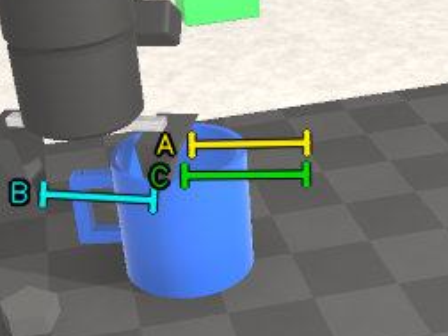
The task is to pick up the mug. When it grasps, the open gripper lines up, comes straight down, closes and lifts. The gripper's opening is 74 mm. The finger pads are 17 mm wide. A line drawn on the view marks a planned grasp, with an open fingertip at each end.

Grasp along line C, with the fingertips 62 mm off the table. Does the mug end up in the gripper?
Yes
